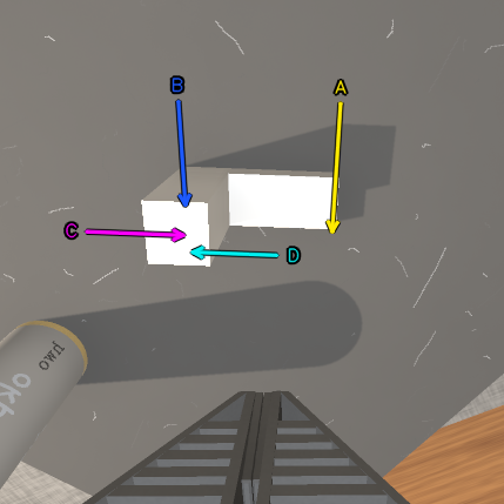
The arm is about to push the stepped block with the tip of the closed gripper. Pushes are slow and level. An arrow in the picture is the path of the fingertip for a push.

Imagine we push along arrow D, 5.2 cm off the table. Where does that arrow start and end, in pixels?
From (276, 255) to (192, 252)

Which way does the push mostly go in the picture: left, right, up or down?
left

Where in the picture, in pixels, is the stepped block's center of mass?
(222, 207)

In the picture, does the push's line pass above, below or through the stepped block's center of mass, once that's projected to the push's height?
Below it

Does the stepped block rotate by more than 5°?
Yes
